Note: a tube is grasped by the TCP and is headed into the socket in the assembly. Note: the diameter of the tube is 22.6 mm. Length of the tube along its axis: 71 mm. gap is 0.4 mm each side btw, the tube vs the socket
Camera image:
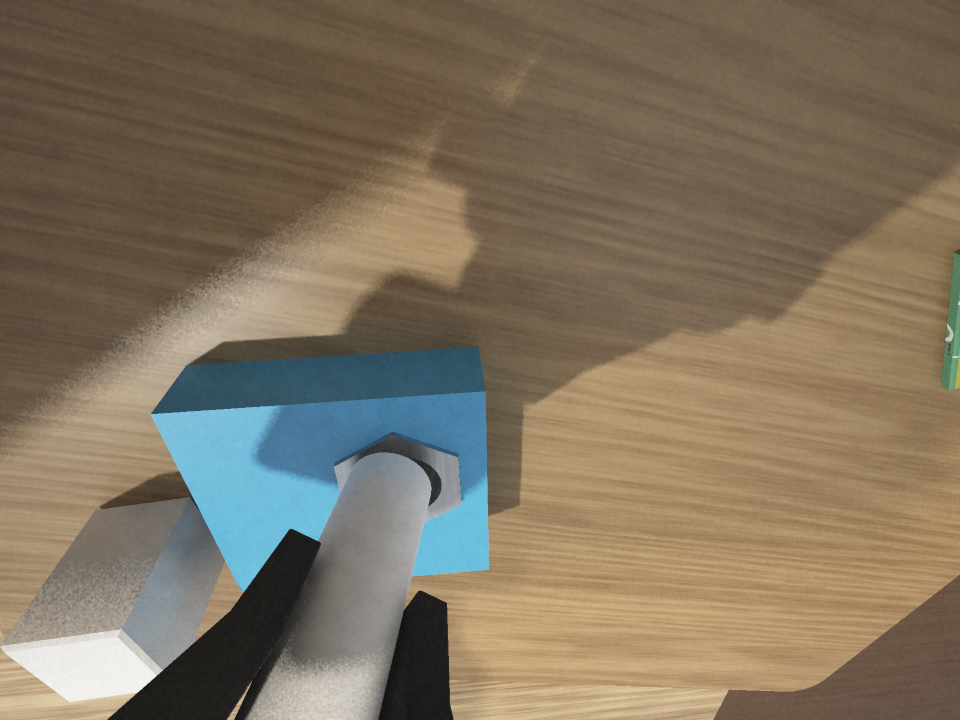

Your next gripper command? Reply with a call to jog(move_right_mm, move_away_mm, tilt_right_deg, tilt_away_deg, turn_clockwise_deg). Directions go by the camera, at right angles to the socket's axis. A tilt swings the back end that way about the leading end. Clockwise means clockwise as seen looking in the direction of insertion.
jog(2.9, 4.8, 10, 5, 0)
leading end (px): (390, 485)
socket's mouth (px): (400, 486)
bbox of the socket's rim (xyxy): [358, 457, 441, 514]
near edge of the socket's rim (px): (402, 457)
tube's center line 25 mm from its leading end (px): (364, 561)
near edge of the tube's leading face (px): (393, 453)
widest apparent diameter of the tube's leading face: 83 px
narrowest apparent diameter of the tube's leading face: 62 px
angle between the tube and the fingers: 9°
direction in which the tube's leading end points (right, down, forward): [0.08, -0.45, 0.89]
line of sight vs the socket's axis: 48°
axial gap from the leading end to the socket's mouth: 0.0041 m
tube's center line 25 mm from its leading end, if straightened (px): (382, 569)
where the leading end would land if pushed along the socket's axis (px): (391, 474)
